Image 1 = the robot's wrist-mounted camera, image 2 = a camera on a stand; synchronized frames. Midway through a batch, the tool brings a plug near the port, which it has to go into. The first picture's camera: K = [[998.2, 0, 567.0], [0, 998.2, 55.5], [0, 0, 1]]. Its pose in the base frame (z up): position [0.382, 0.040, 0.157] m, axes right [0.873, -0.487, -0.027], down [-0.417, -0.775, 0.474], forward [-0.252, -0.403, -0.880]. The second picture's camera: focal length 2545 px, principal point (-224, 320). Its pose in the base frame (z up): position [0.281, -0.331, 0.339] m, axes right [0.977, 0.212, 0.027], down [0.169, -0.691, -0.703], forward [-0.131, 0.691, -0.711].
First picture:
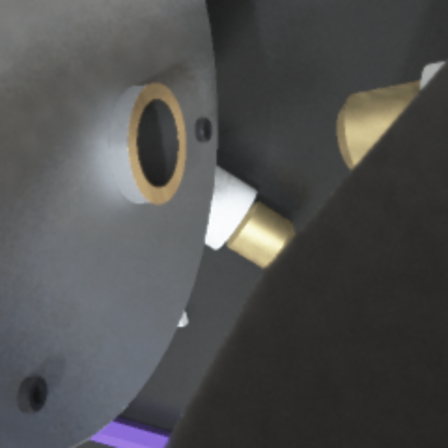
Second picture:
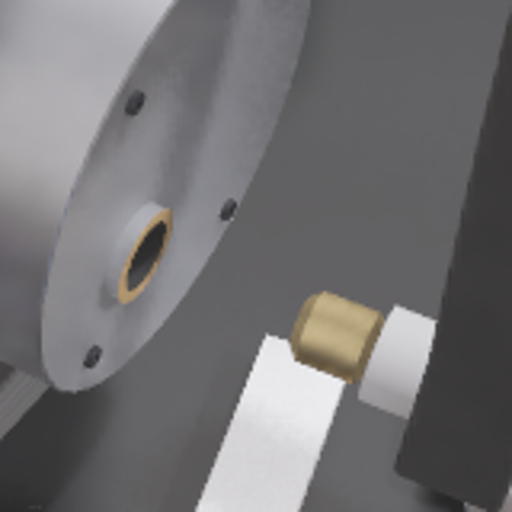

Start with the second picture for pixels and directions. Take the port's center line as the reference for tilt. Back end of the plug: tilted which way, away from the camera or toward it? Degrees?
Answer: Away from the camera, 7°
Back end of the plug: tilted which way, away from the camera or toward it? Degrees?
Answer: Away from the camera, 7°
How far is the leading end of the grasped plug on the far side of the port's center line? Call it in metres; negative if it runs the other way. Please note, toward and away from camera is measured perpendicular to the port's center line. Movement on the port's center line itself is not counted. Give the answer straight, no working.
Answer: -0.002
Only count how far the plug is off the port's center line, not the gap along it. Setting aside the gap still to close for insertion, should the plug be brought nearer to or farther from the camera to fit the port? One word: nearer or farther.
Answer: farther
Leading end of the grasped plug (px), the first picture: (348, 139)
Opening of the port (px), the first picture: (158, 143)
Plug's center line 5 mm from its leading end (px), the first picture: (381, 133)
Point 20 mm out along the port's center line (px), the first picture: (287, 135)
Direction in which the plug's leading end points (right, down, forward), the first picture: [-0.97, 0.20, 0.11]
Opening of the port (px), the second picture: (145, 256)
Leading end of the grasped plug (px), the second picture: (299, 322)
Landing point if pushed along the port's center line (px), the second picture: (147, 247)
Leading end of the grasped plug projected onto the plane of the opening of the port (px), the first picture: (153, 150)
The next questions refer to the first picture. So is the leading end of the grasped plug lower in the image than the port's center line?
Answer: Yes
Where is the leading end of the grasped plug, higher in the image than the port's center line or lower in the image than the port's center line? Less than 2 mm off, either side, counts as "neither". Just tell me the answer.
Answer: neither
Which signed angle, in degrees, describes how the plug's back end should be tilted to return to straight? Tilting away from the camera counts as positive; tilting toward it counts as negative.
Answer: +3°
